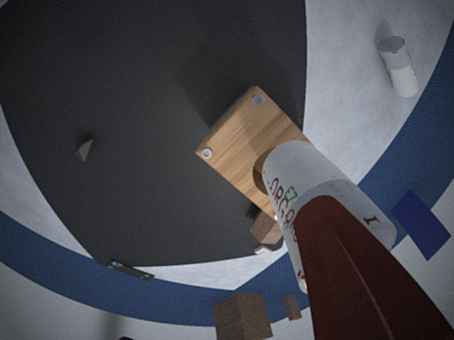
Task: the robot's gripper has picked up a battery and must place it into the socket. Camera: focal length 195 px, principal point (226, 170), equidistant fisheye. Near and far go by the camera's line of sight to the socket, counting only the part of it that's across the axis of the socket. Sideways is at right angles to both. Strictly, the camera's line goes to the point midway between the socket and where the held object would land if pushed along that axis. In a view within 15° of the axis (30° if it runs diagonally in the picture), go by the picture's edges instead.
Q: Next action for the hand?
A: Swing the battery's tail end 3° left and 6° closer to the camera, pivoting on its tip. Shift the battery 7.0 mm left and 5.0 mm farther from the camera. Then slide it straight in.
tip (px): (292, 170)
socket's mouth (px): (280, 173)
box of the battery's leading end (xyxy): [262, 140, 320, 196]
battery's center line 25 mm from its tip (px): (311, 197)
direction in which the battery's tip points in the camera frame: [-0.03, -0.45, 0.89]
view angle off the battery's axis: 34°
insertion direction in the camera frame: [0.07, -0.40, 0.91]
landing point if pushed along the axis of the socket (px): (287, 160)
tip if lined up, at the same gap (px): (284, 183)
